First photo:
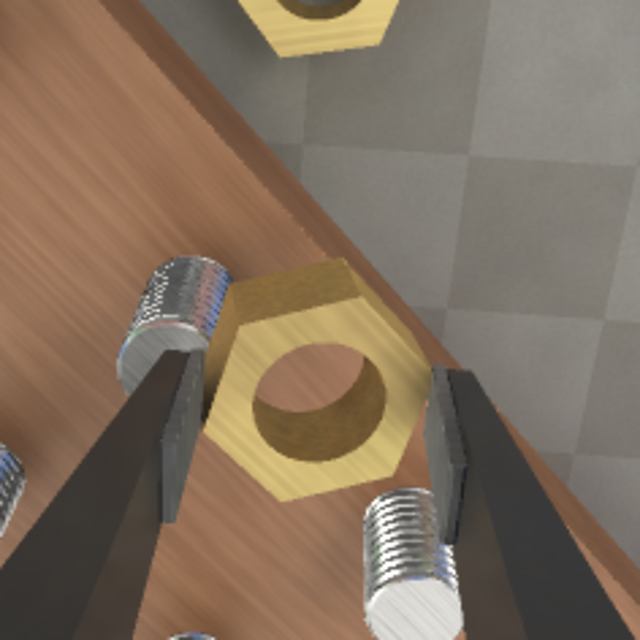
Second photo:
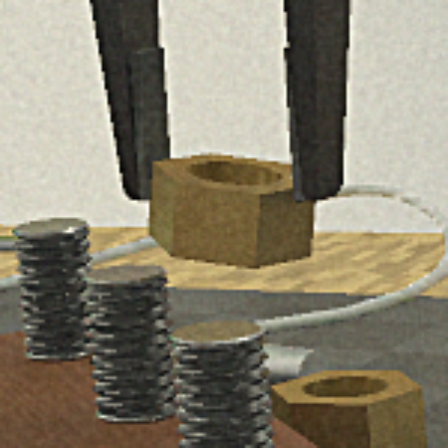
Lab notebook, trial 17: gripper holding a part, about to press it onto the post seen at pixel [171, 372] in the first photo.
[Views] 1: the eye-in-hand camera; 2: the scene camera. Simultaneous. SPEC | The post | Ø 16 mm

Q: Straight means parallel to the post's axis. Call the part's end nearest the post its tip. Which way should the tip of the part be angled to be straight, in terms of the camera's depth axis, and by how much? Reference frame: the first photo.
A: Toward the camera, 2°
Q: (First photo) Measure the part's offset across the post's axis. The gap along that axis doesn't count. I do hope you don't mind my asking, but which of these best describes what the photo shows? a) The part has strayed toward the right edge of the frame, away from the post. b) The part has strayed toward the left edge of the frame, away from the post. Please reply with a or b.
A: a
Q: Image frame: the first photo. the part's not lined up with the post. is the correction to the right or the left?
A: to the left
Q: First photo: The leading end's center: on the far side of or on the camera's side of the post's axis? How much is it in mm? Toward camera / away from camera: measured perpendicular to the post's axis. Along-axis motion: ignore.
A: Camera's side, 8.1 mm
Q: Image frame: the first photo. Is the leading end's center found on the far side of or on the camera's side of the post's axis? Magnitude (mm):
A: Camera's side, 8.1 mm
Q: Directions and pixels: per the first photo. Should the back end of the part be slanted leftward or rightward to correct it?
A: It should be slanted leftward.
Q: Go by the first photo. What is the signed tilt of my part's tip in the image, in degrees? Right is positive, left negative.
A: -10°
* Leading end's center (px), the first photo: [303, 356]
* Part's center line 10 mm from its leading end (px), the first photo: [315, 390]
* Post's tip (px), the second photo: [124, 272]
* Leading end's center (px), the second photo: [228, 246]
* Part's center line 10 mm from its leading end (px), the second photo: [232, 192]
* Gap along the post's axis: 4.0 mm
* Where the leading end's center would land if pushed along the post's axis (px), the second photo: [230, 268]
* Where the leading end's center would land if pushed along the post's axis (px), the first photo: [304, 344]
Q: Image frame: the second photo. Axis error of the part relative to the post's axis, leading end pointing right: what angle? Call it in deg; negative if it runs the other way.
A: -9
